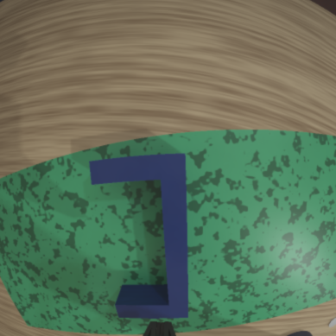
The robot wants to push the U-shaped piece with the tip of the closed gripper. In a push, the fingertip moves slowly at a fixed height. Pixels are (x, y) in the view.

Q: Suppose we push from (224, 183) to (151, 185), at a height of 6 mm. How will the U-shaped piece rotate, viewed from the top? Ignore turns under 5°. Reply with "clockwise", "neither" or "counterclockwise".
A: counterclockwise
